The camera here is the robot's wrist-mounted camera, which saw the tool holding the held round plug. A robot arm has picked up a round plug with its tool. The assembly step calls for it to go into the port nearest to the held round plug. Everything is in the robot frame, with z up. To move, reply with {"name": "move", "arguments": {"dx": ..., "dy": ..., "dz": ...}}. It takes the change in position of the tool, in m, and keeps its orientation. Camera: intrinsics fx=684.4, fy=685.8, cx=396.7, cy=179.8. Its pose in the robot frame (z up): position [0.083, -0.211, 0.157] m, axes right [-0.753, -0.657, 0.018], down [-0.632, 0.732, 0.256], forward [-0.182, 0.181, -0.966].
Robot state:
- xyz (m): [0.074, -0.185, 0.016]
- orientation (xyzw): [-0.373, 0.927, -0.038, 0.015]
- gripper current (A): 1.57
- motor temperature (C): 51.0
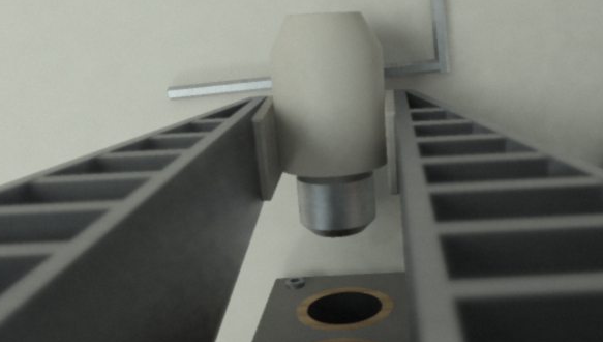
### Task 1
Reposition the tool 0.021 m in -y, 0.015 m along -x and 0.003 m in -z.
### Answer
{"name": "move", "arguments": {"dx": -0.015, "dy": -0.021, "dz": -0.003}}
